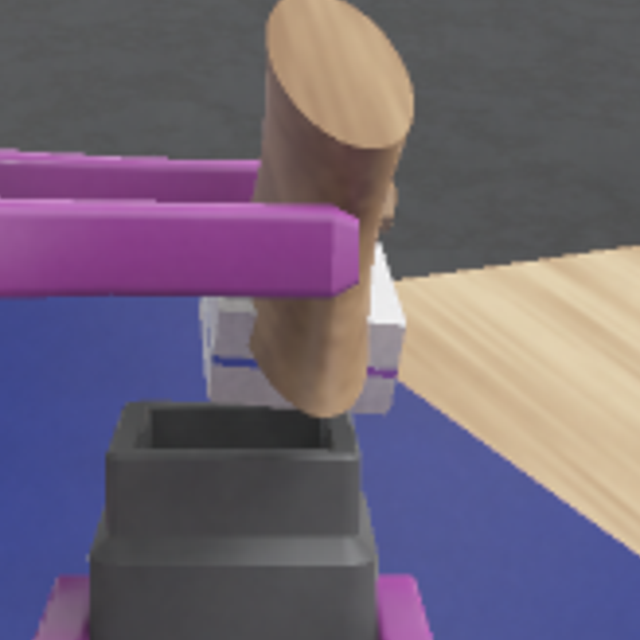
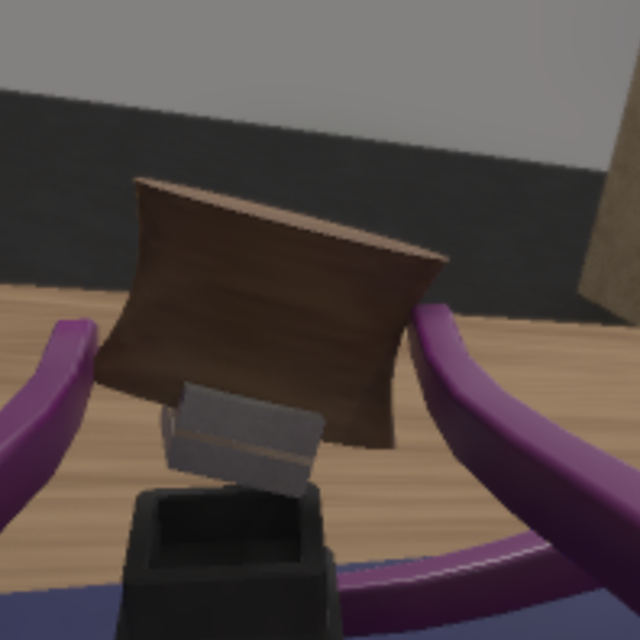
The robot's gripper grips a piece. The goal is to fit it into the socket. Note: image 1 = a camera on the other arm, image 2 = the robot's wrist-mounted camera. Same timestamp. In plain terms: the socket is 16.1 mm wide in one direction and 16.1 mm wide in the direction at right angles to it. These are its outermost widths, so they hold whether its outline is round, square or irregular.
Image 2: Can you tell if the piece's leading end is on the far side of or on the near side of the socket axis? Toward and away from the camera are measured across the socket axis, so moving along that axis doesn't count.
far side
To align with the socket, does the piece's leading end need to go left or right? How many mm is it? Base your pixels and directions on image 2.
left, 0.5 mm
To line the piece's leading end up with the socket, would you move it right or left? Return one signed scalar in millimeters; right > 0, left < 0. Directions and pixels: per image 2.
-0.5
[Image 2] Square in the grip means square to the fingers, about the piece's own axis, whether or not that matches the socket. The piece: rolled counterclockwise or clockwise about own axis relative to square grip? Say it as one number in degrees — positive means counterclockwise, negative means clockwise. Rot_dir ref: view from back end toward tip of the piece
7.0
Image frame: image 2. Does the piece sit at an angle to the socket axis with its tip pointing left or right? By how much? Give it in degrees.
left, 17.9°
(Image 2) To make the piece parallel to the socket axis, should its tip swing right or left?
right
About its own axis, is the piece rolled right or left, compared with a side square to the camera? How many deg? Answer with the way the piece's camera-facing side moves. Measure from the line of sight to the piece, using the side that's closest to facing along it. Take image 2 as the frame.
right, 10.3°
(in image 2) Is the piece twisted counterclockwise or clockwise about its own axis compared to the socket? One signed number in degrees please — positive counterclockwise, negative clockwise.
5.8
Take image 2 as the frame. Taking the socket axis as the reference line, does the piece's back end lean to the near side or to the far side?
far side
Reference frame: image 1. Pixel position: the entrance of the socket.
(235, 426)
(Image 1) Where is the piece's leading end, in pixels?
(289, 365)
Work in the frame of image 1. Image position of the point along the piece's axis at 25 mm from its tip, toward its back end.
(331, 100)
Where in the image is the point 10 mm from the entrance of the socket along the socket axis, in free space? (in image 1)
(235, 315)
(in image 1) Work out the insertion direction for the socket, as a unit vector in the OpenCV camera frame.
[0.00, 0.99, 0.15]
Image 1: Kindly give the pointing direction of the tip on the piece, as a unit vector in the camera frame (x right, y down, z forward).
[-0.13, 0.89, 0.44]
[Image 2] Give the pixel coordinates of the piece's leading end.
(227, 460)
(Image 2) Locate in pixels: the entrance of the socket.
(226, 527)
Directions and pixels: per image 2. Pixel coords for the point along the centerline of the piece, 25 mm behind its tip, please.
(286, 248)
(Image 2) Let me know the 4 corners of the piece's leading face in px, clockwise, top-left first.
(160, 426), (281, 453), (299, 498), (167, 469)
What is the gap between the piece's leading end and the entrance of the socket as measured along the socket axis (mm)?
5.6 mm
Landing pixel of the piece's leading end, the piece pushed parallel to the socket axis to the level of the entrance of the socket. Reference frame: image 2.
(229, 506)
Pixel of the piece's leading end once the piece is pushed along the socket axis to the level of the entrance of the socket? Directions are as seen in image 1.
(289, 427)
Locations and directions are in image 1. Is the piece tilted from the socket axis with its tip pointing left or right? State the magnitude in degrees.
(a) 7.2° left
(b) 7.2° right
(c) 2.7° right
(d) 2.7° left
a
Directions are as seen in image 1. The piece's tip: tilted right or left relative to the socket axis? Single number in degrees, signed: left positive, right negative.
7.2
